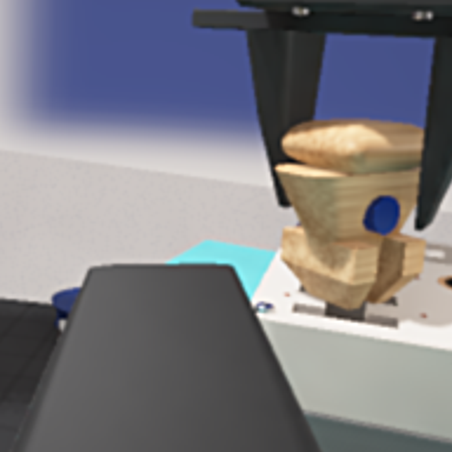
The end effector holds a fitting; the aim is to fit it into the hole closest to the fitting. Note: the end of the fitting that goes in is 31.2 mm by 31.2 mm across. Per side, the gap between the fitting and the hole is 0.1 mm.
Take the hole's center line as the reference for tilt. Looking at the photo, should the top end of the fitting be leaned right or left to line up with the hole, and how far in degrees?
Right, 1.8°
